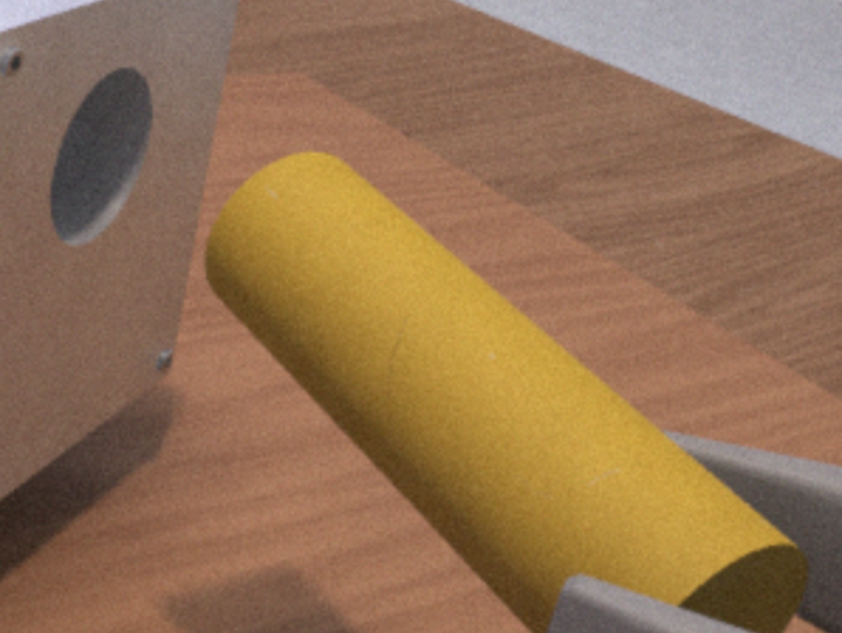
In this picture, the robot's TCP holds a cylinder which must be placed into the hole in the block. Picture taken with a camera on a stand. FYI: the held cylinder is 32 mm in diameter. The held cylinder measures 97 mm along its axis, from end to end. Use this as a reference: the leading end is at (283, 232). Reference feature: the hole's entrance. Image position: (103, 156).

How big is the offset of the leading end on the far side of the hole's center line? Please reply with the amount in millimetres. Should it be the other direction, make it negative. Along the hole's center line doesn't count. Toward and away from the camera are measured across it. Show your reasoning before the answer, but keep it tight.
Leading end at (283, 232), hole at (103, 156)
Gap along the axis ≈ 37.4 mm
Pushed straight in, it lands at (102, 163)
Its miss has a component of 1.4 px further from the camera
Scale that way ≈ 2.43 px/mm
Offset = 1.4 / 2.43 = 0.6 mm
Answer: 0.6
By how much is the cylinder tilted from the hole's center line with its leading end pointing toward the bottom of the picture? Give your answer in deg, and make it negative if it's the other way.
-17
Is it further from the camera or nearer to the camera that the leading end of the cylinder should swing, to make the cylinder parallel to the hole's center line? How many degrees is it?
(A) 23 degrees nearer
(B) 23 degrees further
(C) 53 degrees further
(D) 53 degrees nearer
A
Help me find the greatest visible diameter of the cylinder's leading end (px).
185 px
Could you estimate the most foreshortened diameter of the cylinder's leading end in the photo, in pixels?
120 px
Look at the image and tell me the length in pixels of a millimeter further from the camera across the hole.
2.4
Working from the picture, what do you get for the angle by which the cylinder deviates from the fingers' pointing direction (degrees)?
29 degrees
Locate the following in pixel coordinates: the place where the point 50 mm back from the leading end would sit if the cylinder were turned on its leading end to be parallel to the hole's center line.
(565, 338)
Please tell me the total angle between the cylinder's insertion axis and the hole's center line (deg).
29 degrees
